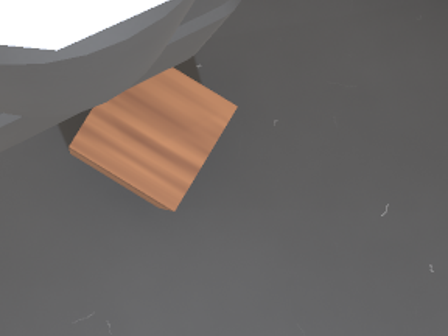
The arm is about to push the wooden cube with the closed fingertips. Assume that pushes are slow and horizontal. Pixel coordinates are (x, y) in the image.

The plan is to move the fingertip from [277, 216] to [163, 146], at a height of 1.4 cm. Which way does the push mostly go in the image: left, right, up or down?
left

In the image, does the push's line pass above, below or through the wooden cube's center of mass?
Through it

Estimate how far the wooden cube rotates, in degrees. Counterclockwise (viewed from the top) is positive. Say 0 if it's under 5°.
0
